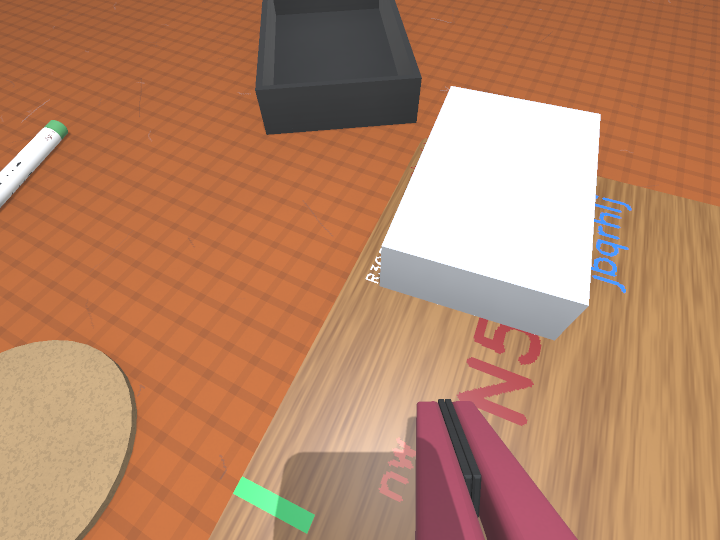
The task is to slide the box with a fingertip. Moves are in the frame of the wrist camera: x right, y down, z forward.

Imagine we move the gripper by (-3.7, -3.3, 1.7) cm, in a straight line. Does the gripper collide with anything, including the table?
No
